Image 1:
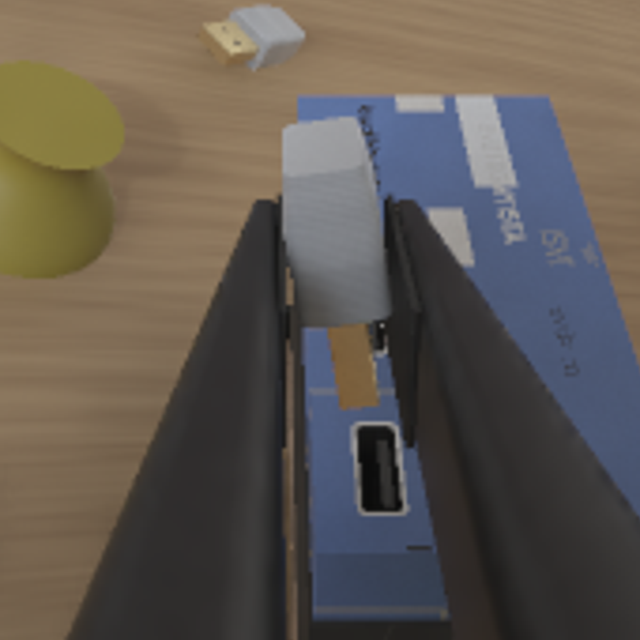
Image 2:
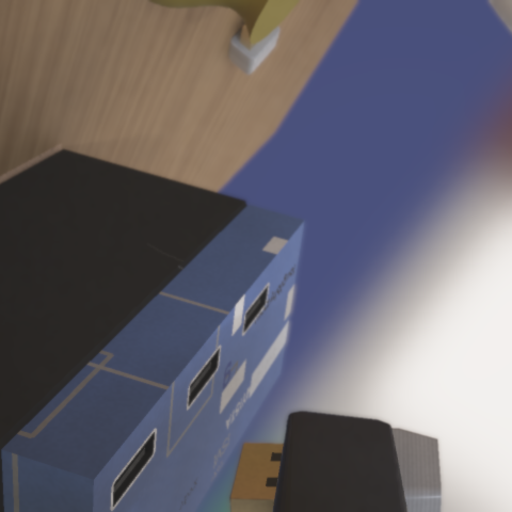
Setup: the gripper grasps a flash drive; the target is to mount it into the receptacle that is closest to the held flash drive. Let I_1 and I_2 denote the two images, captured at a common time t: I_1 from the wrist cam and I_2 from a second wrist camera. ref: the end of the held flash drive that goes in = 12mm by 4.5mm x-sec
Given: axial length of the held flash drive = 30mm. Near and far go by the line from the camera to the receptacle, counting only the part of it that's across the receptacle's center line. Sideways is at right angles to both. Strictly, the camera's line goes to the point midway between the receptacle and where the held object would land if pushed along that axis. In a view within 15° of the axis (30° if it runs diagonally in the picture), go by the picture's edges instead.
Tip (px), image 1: (357, 376)
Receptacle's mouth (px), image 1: (378, 467)
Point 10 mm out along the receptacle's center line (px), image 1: (383, 415)
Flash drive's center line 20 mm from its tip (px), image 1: (334, 226)
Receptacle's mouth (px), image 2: (134, 467)
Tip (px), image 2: (236, 479)
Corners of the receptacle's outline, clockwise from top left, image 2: (154, 430), (153, 453), (112, 508), (113, 483)
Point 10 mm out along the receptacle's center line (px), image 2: (195, 487)
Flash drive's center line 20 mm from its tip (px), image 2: (371, 482)
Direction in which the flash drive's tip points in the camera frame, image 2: [-1.00, -0.03, -0.02]
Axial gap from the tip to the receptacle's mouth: 16 mm
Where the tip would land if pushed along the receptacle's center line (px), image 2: (137, 448)
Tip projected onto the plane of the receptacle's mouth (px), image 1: (351, 462)
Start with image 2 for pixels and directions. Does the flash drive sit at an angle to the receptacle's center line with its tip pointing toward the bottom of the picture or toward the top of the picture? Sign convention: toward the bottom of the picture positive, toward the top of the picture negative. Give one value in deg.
+15.8
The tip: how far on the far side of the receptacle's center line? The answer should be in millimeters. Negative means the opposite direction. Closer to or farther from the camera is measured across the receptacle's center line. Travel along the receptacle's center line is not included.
-2
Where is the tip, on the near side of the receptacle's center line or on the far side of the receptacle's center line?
Near side
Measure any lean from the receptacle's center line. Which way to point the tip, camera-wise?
Away from the camera.
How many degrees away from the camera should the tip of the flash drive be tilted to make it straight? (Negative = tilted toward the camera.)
2.3°
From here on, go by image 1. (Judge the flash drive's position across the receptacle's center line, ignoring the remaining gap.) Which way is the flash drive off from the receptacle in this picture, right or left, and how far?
Left, 3 mm
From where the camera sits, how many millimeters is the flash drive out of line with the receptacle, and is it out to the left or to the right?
3 mm, to the left
